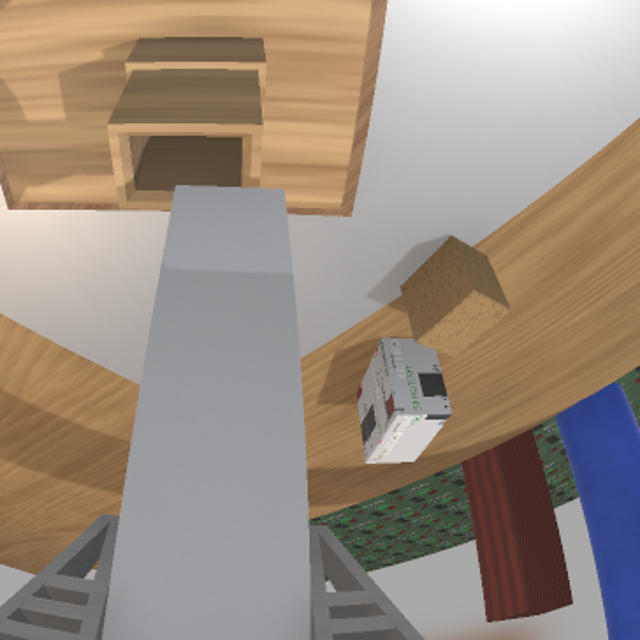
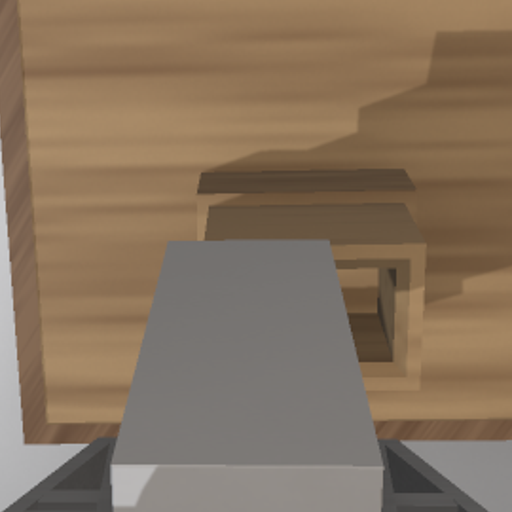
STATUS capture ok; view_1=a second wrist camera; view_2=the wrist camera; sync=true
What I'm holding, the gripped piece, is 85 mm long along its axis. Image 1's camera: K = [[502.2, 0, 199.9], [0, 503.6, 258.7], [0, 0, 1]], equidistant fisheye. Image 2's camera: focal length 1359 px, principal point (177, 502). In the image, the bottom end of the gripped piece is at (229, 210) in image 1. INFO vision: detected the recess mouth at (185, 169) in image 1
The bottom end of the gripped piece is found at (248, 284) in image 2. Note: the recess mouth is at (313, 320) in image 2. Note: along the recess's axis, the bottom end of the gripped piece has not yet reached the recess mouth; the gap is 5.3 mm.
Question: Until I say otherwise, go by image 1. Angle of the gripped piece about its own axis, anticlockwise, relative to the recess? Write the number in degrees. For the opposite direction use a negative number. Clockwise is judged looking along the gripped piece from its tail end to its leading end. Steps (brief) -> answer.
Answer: Across its leading end, its midline runs from (176, 208) to (281, 212)
Matched to the recess, that would run from (176, 209) to (281, 212)
So it's rolled about 1° clockwise
Answer: -1
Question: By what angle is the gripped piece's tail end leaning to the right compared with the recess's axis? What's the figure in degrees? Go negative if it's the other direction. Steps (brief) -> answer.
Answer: Leading end at (229, 210)
50 mm back along its center line: (219, 422)
If it were straight, that would be at (219, 422)
The difference has a component of 0.0 px to the right
At about 6.86 px/mm, that's 0.0 / 6.86 = 0.0 mm
Its tail end leans asin(0.0 / 50) = 0° that way
Answer: 0
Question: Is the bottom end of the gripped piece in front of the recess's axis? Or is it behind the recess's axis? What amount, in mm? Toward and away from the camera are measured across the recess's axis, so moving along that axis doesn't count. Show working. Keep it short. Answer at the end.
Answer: Image 1: leading end at (229, 210), recess at (185, 169)
Image 2: leading end at (248, 284), recess at (313, 320)
Let g be the gap along the axis, d the offset away from image 1's camera, and s the offset to the right in image 1
s ≈ 10.1 mm
In image 1 it looks 7.2 mm out along the axis: 0.55 g + 0.83 d - 0.07 s = 7.2
In image 2 it looks -6.5 mm out along the axis: 0.27 g - 0.93 d - 0.24 s = -6.5
Solving: g = 5.4 mm, d = 5.9 mm
Answer: behind, 5.9 mm
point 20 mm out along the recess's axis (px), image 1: (176, 228)
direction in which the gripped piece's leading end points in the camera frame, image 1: [0.07, -0.68, 0.73]
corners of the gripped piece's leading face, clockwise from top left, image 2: (168, 240), (329, 239), (326, 327), (169, 326)
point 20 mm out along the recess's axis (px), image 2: (319, 360)
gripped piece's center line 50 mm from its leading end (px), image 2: (247, 398)
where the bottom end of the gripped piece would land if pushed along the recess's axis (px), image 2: (248, 275)
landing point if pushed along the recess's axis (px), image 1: (229, 196)
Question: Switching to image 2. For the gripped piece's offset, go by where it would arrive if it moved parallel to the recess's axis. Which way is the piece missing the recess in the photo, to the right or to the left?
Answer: It's missing it to the left.
